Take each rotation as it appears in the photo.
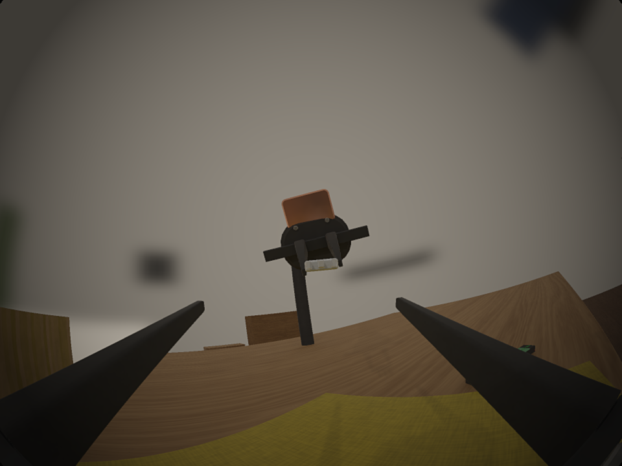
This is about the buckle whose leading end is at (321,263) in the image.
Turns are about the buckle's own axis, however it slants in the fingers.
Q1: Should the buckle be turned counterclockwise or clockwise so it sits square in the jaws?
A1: Counterclockwise
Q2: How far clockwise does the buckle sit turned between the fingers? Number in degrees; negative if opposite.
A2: 9
